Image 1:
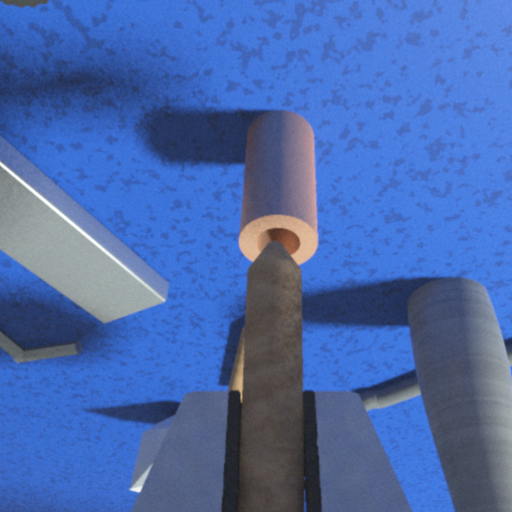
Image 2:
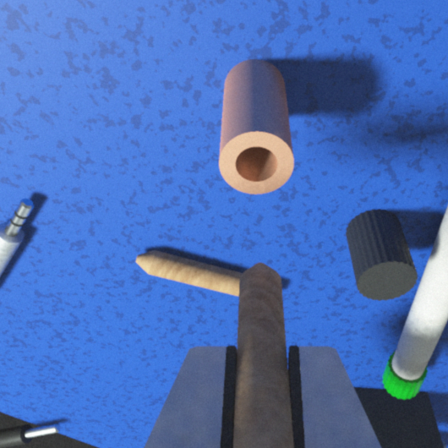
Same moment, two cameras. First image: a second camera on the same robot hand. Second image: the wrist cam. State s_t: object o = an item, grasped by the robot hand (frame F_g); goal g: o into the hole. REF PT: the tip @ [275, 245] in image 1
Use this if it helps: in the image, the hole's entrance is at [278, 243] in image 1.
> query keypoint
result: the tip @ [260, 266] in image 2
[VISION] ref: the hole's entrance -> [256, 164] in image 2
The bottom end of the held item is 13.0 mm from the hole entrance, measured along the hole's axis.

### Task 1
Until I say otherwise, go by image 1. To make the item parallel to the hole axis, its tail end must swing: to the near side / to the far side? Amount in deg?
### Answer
9 degrees to the near side
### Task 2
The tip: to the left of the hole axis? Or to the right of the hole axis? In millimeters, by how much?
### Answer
0.5 mm left
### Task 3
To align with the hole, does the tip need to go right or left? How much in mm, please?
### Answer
0.5 mm right
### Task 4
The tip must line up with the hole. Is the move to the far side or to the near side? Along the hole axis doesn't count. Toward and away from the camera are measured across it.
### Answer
far side
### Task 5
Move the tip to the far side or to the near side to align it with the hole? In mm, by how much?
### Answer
13.9 mm to the far side
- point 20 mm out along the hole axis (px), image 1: [276, 339]
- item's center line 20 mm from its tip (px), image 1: [272, 379]
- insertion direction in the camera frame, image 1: [0.02, -0.78, 0.62]
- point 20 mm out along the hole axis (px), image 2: [258, 239]
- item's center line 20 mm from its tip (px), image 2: [261, 347]
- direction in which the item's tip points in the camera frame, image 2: [-0.02, -0.60, 0.80]
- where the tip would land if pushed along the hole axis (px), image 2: [258, 220]
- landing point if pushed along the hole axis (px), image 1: [276, 183]
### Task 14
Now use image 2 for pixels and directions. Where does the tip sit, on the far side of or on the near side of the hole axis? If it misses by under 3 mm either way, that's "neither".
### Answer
far side
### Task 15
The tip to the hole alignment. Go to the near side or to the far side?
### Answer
near side
